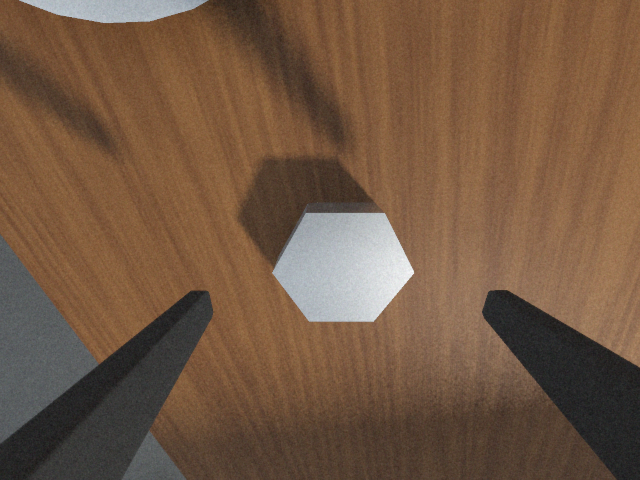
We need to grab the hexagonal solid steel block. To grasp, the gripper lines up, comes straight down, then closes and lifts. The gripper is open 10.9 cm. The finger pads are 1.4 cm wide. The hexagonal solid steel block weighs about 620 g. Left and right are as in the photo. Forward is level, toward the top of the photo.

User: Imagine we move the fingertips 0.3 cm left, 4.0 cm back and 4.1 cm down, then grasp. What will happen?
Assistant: It slips out of the fingers as they lift.

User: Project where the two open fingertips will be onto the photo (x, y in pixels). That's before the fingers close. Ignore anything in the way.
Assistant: (246, 314) and (420, 314)

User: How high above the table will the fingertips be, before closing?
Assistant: 1.2 cm
